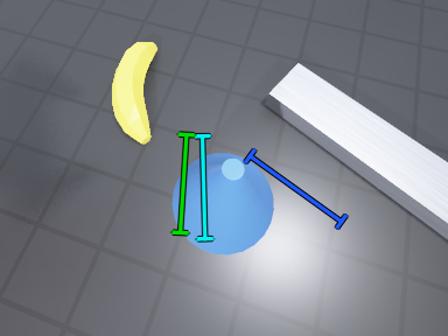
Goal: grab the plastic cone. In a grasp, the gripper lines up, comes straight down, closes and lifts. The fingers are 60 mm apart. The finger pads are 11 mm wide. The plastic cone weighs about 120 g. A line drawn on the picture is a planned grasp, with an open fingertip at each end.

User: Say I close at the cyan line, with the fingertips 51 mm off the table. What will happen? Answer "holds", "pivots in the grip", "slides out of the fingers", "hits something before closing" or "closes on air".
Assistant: slides out of the fingers
